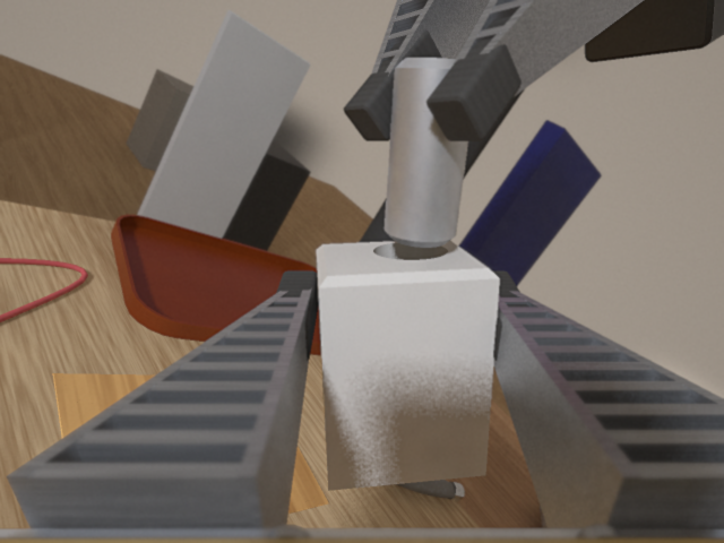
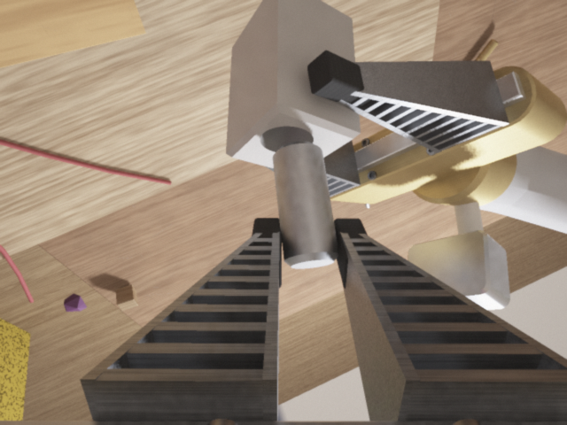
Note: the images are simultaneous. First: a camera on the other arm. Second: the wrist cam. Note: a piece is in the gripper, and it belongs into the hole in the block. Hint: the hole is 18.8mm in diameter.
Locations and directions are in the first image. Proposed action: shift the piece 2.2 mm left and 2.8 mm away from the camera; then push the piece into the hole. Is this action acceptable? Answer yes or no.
No. Swing the piece's back end 4.2° left and 5.0° away from the camera, pivoting on its leading end. Then make that move, and push it straight in.
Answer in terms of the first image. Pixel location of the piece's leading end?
(419, 238)
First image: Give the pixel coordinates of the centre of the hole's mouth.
(410, 250)
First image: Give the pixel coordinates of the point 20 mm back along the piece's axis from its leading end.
(427, 155)
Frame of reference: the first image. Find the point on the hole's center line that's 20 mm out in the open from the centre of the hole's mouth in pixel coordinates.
(411, 169)
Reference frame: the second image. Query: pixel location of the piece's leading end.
(296, 150)
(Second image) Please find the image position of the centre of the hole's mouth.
(286, 140)
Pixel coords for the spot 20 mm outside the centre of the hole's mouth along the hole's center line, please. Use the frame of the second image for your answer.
(286, 194)
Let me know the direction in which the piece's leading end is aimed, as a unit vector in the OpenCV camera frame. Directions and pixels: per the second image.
[-0.11, -0.95, 0.31]
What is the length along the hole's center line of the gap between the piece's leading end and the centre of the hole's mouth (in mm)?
3.7
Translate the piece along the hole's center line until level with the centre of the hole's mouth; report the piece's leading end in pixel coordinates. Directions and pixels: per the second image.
(296, 141)
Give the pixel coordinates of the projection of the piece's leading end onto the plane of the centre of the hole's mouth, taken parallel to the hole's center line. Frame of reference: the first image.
(419, 253)
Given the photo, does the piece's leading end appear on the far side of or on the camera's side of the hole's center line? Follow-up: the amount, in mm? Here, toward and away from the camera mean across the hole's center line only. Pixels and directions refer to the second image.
0.5 mm to the far side
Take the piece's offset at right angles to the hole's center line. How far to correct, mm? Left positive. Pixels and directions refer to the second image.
3.5 mm
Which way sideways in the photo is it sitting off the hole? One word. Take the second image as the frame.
right
